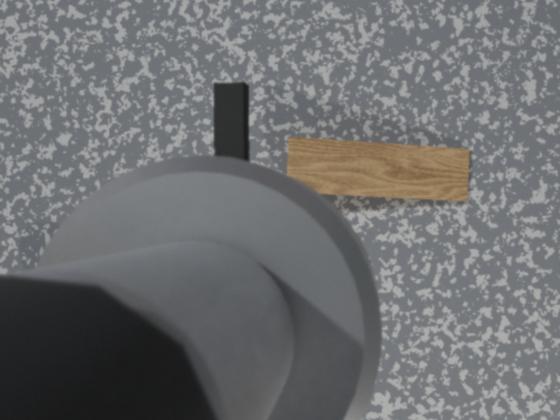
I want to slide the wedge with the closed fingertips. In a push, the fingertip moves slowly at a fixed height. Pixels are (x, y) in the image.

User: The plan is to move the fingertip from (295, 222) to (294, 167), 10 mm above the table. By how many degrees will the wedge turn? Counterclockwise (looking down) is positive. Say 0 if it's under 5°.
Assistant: -21
